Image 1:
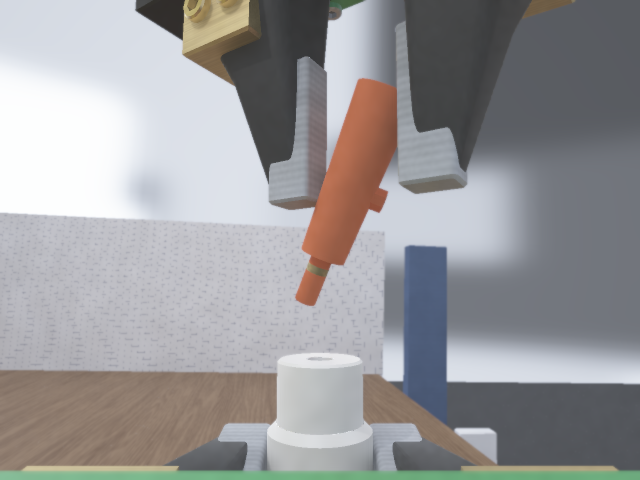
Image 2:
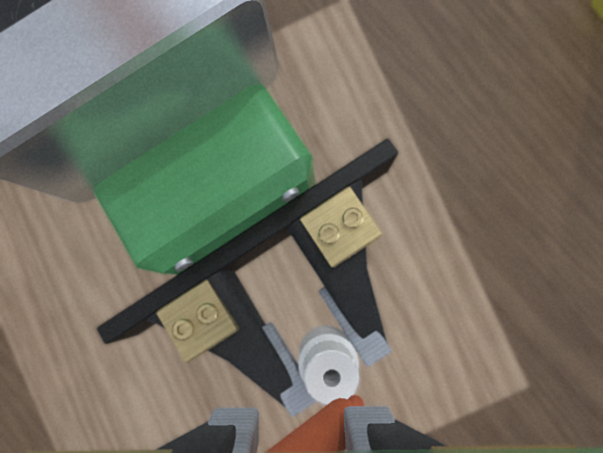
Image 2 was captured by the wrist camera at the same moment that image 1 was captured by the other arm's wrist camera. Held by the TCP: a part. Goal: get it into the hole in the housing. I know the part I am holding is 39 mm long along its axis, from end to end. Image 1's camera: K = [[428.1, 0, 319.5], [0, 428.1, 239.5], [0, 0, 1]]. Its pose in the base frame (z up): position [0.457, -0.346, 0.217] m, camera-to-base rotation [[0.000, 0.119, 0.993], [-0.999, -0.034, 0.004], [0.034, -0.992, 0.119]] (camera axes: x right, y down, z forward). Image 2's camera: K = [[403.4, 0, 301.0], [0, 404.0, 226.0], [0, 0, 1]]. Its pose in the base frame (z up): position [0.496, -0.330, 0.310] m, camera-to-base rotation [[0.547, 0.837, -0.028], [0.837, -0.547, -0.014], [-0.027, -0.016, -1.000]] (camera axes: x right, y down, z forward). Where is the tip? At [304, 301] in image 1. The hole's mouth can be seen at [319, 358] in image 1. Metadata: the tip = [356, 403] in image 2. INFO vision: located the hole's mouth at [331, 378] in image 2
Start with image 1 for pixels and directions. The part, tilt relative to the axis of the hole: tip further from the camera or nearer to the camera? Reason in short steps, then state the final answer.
If it were straight, the part would be seen about 89° from end-on
It's seen about 73° from end-on
Its back end leans 89 - 73 = 16° nearer to the camera, so its tip points further from the camera
So: further

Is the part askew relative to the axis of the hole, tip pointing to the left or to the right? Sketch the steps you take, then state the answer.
Tip at [304, 301]
30 mm back along its center line: [366, 143]
If it were straight, that would be at [305, 142]
The difference has a component of 58.6 px to the right
At about 5.52 px/mm, that's 58.6 / 5.52 = 10.6 mm
Its back end leans asin(10.6 / 30) = 21° that way, so its tip points to the left
So: left

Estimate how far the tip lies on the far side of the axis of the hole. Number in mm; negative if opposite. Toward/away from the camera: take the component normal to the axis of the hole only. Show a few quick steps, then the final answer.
Image 1: tip at [304, 301], hole at [319, 358]
Image 2: tip at [356, 403], hole at [331, 378]
Let g be the gap along the axis, d the offset away from image 1's camera, and s the offset to the right in image 1
s ≈ -2.7 mm
In image 1 it looks 10.0 mm out along the axis: 0.99 g + 0.15 d = 10.0
In image 2 it looks 6.5 mm out along the axis: 0.33 g + 0.88 d + 0.34 s = 6.5
Solving: g = 9.4 mm, d = 4.9 mm
So: 4.9

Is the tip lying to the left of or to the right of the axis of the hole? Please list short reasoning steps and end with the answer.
Tip at [304, 301], hole at [319, 358]
Gap along the axis ≈ 9.4 mm
Pushed straight in, it lands at [304, 354]
Its miss has a component of 15.3 px to the left
Scale that way ≈ 5.76 px/mm
Offset = 15.3 / 5.76 = 2.7 mm
So: left
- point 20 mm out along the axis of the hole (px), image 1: [319, 240]
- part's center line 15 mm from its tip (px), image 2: [332, 428]
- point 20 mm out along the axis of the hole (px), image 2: [339, 411]
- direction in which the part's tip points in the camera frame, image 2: [0.44, 0.05, 0.90]
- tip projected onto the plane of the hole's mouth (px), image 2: [351, 388]
